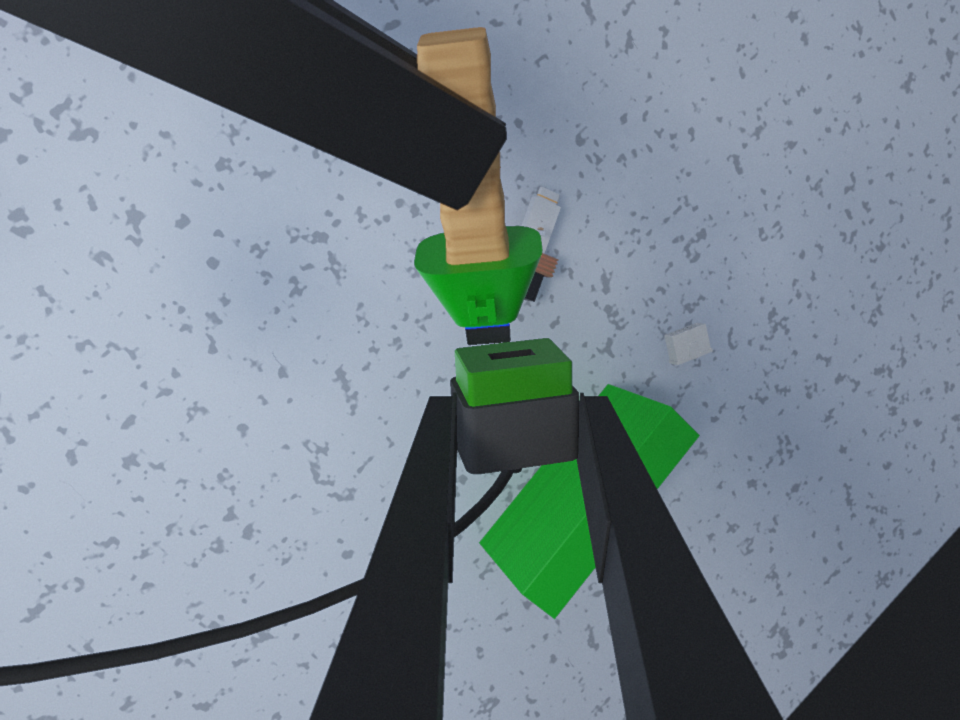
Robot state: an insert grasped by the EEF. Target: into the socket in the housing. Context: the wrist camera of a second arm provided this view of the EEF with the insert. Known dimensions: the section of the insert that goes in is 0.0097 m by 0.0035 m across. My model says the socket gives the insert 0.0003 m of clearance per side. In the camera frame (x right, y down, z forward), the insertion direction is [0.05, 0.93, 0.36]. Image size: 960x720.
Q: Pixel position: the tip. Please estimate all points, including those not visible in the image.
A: (489, 339)
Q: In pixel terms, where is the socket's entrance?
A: (511, 354)
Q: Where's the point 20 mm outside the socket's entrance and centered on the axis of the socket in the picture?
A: (508, 268)
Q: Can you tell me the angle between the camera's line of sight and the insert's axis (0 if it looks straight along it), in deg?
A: 57
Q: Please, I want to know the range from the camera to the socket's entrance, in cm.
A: 16.6 cm
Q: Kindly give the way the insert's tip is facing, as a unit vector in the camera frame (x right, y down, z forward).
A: [0.11, 0.81, 0.57]
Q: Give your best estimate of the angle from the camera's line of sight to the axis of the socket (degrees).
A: 70
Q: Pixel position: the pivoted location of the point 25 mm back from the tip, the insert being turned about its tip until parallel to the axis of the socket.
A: (484, 227)
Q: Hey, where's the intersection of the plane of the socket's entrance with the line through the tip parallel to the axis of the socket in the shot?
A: (490, 358)
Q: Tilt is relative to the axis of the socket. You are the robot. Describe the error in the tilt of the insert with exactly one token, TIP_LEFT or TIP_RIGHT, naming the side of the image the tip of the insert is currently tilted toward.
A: TIP_RIGHT
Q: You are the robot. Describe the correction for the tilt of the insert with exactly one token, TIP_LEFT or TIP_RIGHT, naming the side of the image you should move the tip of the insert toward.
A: TIP_LEFT
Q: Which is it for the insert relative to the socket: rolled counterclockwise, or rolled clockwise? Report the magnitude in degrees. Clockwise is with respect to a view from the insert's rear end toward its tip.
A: 14 degrees clockwise
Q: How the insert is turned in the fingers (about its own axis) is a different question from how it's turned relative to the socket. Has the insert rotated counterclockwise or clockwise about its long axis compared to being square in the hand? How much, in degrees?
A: 13 degrees clockwise
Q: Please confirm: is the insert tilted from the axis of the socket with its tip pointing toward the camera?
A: no
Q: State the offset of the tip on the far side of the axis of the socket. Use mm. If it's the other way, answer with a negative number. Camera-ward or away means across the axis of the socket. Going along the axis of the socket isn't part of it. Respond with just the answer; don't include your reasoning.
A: -2.4
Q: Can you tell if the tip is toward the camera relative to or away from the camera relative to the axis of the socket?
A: toward
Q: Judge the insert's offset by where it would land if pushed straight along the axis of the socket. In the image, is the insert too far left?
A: Yes
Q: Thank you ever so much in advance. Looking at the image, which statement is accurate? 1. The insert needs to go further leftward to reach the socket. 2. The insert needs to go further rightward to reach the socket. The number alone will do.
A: 2
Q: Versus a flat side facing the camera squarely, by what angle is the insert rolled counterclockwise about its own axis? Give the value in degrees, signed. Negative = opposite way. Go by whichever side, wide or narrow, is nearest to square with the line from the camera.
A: -4
